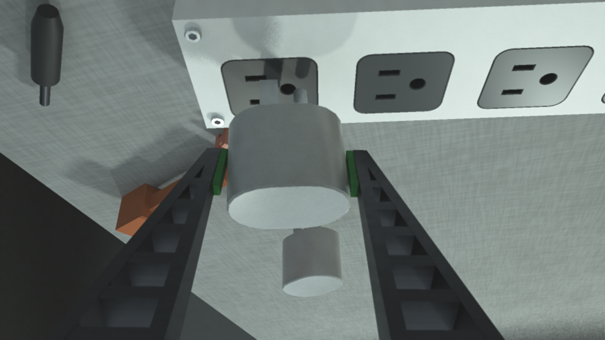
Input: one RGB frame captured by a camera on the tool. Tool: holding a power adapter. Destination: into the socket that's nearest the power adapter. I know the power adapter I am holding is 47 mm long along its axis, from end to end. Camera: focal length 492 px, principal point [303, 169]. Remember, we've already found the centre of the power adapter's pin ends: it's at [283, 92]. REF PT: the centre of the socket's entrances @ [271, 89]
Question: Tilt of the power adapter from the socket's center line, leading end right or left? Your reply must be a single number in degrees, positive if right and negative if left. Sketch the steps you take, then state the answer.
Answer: Leading end at [283, 92]
30 mm back along its center line: [286, 162]
If it were straight, that would be at [283, 161]
The difference has a component of 3.6 px right
At about 3.07 px/mm, that's 3.6 / 3.07 = 1.2 mm
Its back end leans asin(1.2 / 30) = 2° that way, so its leading end points left
Final answer: -2
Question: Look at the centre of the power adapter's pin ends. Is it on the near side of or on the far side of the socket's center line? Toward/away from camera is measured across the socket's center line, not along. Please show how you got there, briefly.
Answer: Leading end at [283, 92], socket at [271, 89]
Gap along the axis ≈ 3.7 mm
Pushed straight in, it lands at [283, 84]
Its miss has a component of 5.9 px to the near side
Scale that way ≈ 1.88 px/mm
Offset = 5.9 / 1.88 = 3.1 mm
Final answer: Near side
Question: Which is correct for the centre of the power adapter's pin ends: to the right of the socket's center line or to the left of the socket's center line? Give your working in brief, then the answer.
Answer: Leading end at [283, 92], socket at [271, 89]
Gap along the axis ≈ 3.7 mm
Pushed straight in, it lands at [283, 84]
Its miss has a component of 11.6 px right
Scale that way ≈ 2.74 px/mm
Offset = 11.6 / 2.74 = 4.2 mm
Final answer: Right
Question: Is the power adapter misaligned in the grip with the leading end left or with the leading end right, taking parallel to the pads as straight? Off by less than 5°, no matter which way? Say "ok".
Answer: ok
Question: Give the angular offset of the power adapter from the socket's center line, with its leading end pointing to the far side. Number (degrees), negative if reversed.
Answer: -1
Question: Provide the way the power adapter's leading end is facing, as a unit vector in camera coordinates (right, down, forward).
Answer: [-0.06, -0.85, 0.52]
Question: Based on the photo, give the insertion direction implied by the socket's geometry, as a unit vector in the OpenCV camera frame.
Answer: [-0.02, -0.84, 0.55]
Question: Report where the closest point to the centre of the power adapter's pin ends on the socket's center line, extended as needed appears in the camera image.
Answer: [271, 97]
